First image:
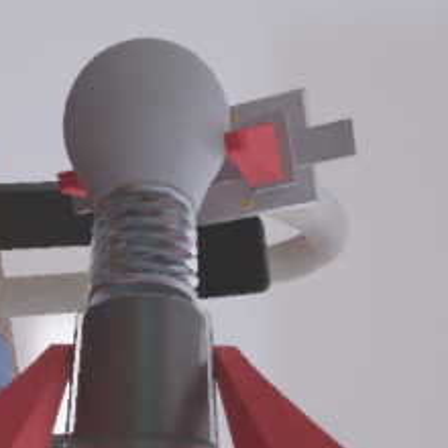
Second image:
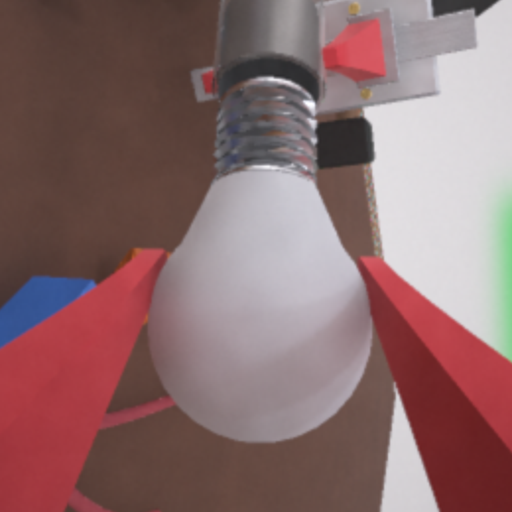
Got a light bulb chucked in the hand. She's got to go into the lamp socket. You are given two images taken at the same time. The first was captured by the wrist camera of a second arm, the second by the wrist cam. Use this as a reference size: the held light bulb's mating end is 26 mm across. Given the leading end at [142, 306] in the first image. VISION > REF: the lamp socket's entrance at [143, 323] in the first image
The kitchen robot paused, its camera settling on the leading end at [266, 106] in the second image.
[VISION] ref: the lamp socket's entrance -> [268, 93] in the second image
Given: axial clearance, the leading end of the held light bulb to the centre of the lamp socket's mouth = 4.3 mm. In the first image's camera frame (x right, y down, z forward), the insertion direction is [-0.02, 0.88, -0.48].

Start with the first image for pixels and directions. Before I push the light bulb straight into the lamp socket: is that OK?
Yes. It's lined up and straight, so slide it straight in.

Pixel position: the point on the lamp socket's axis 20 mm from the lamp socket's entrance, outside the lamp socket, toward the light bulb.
[145, 248]

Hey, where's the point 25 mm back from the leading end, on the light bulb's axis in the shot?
[144, 217]

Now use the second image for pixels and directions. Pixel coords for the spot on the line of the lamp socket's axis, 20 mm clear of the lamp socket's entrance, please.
[266, 158]

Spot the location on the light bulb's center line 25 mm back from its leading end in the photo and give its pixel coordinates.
[264, 192]

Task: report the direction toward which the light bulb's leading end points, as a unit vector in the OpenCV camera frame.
[0.04, -0.90, 0.43]

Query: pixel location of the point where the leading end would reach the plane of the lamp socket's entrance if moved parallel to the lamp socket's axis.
[267, 93]

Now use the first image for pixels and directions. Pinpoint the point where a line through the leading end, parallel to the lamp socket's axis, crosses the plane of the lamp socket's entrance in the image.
[142, 323]
